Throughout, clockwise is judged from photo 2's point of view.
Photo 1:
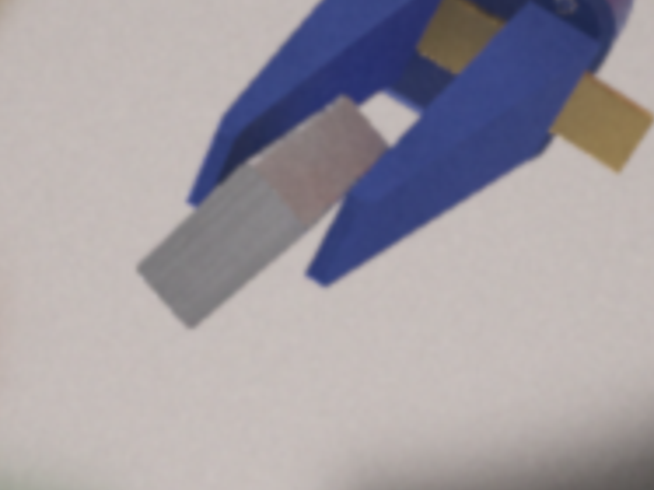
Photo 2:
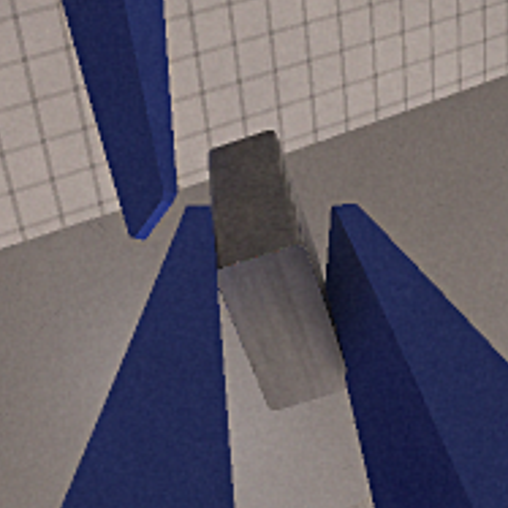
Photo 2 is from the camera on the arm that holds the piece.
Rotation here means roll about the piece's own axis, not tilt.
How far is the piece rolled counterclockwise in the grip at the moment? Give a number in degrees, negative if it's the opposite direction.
20
